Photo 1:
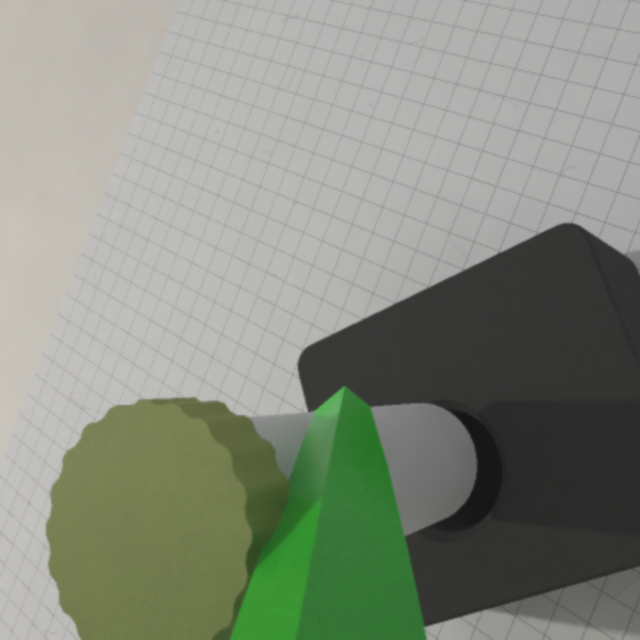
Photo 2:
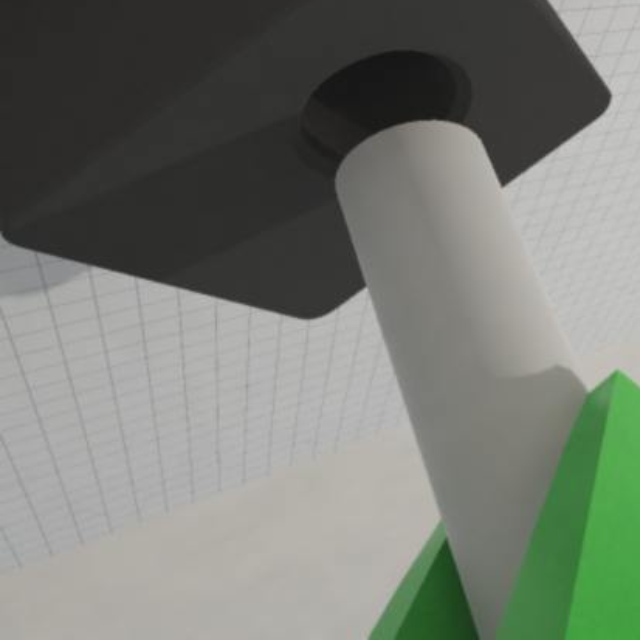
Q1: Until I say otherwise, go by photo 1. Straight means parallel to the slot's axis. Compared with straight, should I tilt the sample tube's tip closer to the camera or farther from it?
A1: Closer to the camera.
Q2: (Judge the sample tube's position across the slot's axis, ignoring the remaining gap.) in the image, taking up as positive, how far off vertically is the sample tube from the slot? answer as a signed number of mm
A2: +2.2 mm
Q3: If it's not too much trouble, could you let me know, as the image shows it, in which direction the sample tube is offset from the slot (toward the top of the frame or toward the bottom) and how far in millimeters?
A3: Toward the top of the frame, 2.2 mm
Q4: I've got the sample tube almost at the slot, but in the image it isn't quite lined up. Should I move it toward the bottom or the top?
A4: bottom
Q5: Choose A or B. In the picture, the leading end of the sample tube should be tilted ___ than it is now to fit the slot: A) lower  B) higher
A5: A
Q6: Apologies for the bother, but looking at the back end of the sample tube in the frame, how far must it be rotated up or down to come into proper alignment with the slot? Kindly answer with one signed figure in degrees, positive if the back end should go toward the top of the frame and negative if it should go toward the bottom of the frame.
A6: +4°
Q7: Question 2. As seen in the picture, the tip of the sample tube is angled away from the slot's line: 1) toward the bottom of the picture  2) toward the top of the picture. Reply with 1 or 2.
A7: 2
